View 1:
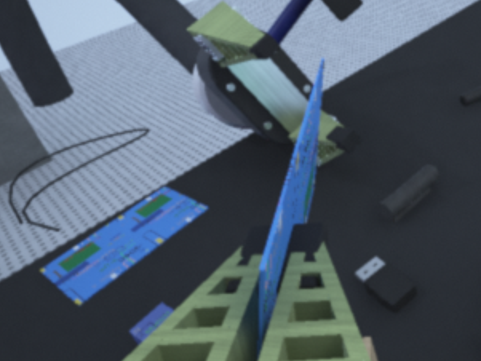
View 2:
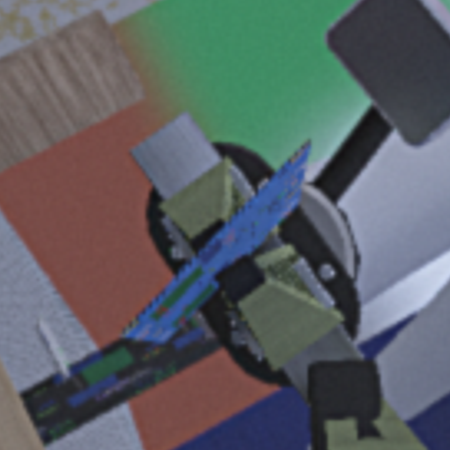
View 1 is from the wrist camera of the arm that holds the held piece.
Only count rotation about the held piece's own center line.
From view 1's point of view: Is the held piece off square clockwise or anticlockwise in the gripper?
Clockwise

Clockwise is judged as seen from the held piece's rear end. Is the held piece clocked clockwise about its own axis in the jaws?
Yes
